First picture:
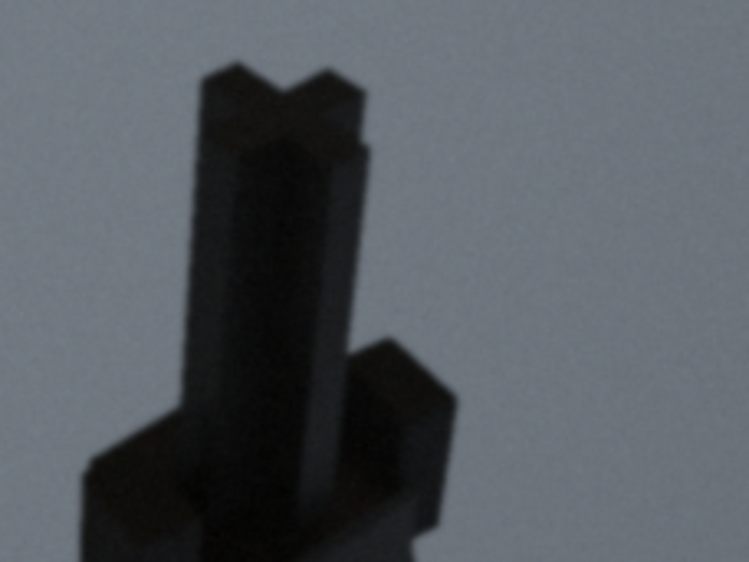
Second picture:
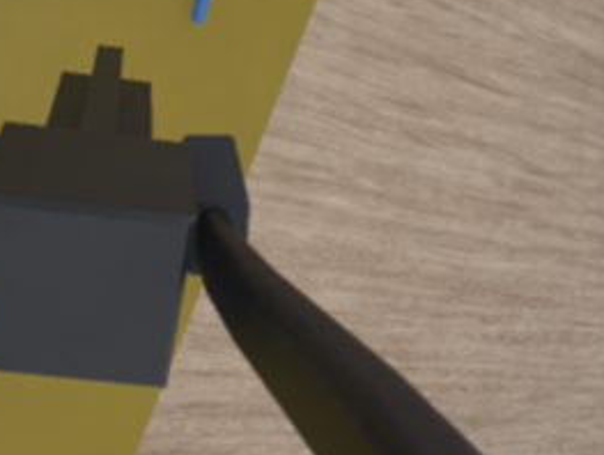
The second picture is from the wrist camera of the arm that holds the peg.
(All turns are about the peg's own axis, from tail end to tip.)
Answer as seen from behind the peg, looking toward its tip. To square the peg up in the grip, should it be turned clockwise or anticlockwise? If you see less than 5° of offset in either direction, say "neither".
Anticlockwise
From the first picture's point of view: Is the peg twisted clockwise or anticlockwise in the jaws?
Anticlockwise
